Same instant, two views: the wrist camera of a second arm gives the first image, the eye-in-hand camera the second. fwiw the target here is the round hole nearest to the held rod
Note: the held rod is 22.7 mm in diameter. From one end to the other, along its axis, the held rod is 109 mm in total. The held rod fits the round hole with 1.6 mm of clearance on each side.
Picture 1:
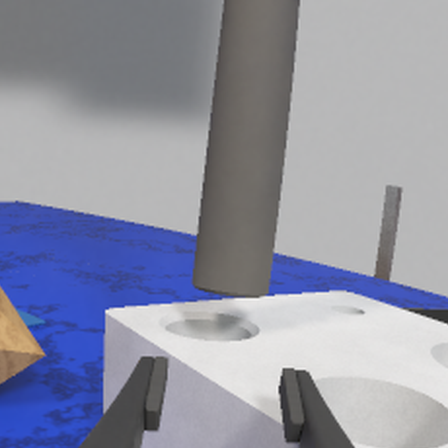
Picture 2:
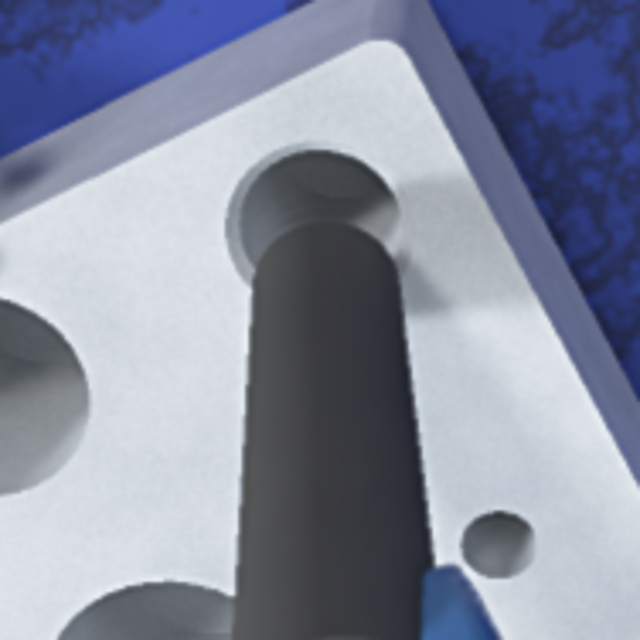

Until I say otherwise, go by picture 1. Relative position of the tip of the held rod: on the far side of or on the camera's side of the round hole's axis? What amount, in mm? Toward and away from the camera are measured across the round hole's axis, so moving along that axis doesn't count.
far side, 2.5 mm
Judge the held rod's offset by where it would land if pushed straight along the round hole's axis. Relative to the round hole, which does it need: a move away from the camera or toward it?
toward
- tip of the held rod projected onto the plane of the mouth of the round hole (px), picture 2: (330, 263)
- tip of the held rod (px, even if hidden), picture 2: (326, 287)
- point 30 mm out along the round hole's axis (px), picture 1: (218, 223)
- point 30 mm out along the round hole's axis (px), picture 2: (304, 304)
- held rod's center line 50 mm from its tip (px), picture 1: (249, 122)
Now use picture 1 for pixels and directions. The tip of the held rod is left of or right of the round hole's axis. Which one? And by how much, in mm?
right, 4.9 mm
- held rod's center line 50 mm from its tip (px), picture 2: (331, 447)
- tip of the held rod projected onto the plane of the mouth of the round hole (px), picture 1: (226, 324)
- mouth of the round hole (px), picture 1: (209, 325)
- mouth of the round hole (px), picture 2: (319, 231)
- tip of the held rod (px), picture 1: (229, 291)
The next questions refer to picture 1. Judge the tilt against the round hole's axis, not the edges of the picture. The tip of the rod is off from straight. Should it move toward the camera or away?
away
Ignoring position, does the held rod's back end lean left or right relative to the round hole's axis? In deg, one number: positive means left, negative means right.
-1
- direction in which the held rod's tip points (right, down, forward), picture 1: [-0.11, 0.97, 0.21]
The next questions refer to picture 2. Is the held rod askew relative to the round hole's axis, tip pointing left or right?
left
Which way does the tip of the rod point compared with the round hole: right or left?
Left
